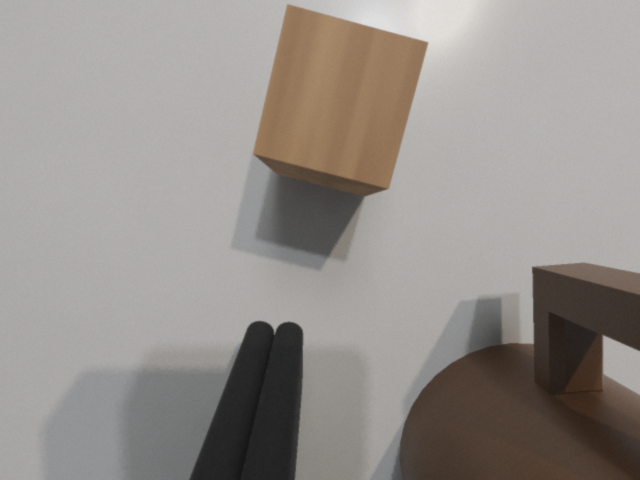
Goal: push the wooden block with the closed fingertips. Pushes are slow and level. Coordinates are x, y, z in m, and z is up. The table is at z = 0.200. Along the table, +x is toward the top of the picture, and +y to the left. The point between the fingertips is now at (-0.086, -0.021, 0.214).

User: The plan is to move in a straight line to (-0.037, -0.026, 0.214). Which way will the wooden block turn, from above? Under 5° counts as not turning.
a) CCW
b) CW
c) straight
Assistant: b

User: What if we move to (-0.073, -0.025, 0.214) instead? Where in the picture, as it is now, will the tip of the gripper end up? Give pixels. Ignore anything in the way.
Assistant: (290, 305)
